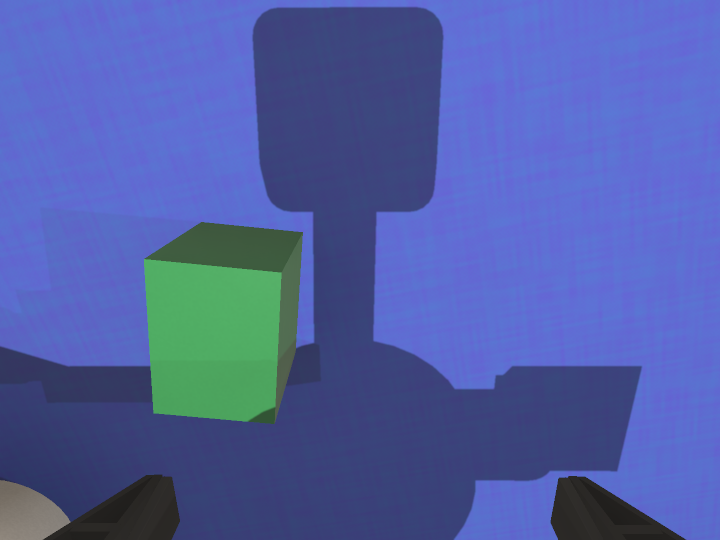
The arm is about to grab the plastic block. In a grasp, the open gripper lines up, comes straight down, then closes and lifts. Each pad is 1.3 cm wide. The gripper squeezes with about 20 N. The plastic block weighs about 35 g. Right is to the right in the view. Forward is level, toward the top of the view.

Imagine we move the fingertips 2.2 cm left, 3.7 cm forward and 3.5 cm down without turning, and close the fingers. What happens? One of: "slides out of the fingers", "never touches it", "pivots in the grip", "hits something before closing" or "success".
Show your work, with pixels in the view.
Open fingertips: (130, 278) and (436, 278)
Their height above the table: 1.4 cm
Way in: clear.
The fingers overlap it by 2.1 cm from their tips.
Width at the pads: 3.1 cm
Once gripped, the pads press on it about 10° from head-on.
Weight: about 35 g
Center of mass: (234, 314), 0.9 cm horizontally from the middle of where it's gripped
The pads can hold that.
Answer: success

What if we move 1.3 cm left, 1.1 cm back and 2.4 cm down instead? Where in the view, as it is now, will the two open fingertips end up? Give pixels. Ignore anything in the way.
(172, 457) and (465, 458)
